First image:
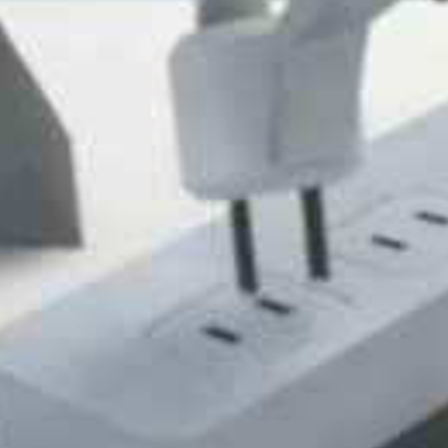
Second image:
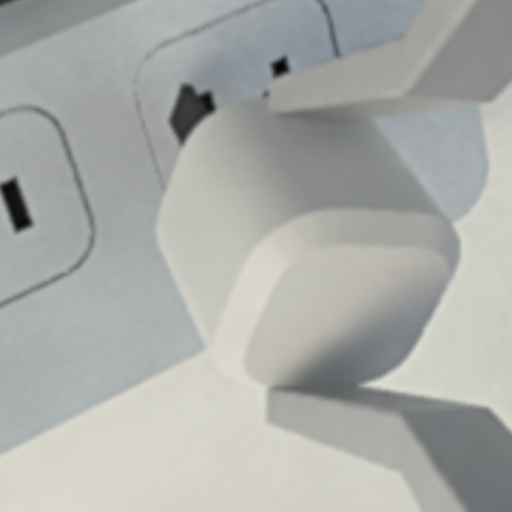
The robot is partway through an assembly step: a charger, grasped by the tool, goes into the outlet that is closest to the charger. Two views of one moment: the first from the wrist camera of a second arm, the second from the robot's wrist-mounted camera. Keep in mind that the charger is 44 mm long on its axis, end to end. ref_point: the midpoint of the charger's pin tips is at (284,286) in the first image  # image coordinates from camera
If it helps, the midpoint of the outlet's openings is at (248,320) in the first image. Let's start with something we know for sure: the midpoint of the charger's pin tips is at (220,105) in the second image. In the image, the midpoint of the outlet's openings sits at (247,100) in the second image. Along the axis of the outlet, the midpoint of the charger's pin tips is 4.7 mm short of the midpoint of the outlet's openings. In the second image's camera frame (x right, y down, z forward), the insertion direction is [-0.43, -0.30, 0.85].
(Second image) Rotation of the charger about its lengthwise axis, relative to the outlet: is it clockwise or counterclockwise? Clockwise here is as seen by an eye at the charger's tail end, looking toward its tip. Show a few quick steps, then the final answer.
Across its tip, its midline runs from (174,101) to (266,109)
Matched to the outlet, that would run from (172,121) to (269,89)
So it's rolled about 27° clockwise
=> clockwise
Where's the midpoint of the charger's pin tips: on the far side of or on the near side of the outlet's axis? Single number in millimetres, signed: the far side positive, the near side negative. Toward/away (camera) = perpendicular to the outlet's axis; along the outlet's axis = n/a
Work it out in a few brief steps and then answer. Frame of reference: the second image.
The second image: tip at (220,105), outlet at (247,100)
The first image: tip at (284,286), outlet at (248,320)
Let g be the gap along the axis, d the offset away from the second image's camera, and s the offset downward in the second image
s ≈ 2.2 mm
In the second image it looks -3.0 mm out along the axis: 0.52 g + 0.85 d - 0.01 s = -3.0
In the first image it looks 5.2 mm out along the axis: 0.89 g - 0.01 d + 0.46 s = 5.2
Solving: g = 4.6 mm, d = -6.3 mm
=> -6.3
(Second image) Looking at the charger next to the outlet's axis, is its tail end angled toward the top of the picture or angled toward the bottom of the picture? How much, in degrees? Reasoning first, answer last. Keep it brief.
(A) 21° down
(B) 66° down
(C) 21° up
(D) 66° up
Tip at (220,105)
30 mm back along its center line: (302,243)
If it were straight, that would be at (336,161)
The difference has a component of 89.9 px toward the bottom of the picture
At about 8.37 px/mm, that's 89.9 / 8.37 = 10.7 mm
Its tail end leans asin(10.7 / 30) = 21° that way, so its tip points toward the top of the picture
=> A
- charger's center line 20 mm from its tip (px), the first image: (271,168)
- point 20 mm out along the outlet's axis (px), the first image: (244,212)
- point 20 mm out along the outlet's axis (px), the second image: (320,133)
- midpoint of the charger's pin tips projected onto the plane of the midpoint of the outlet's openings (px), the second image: (205,97)
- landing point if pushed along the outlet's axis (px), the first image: (285,311)
